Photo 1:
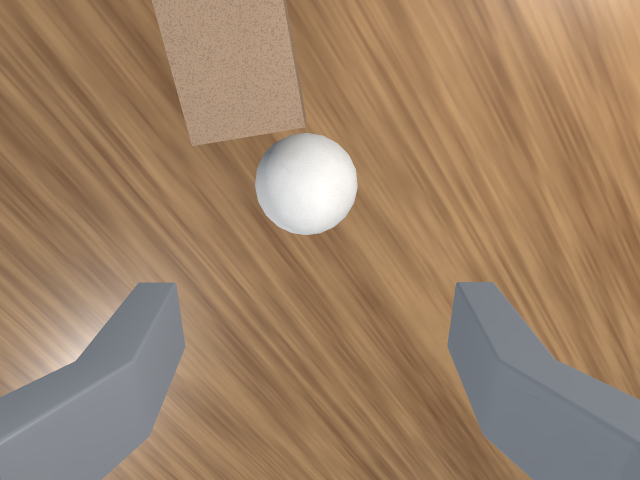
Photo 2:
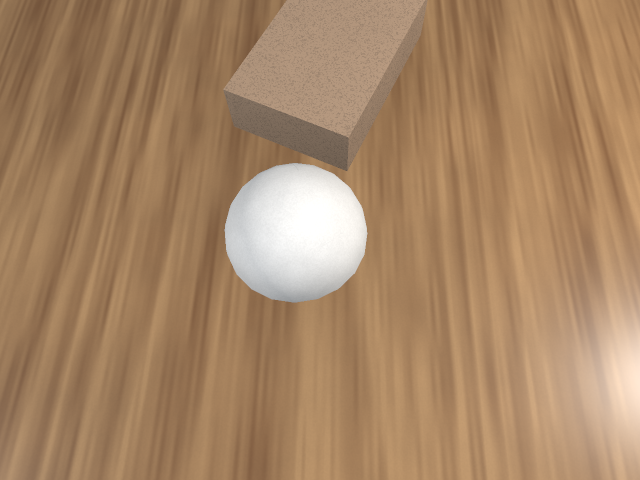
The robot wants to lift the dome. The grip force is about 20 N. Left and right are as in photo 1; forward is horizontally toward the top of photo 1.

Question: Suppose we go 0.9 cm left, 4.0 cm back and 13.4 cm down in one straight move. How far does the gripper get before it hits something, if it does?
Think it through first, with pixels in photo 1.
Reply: Path of the gripper's tip: [316, 316] to [300, 240]
Height above the table: 21.2 cm to 7.8 cm
Nothing is in the way.
Answer: All the way
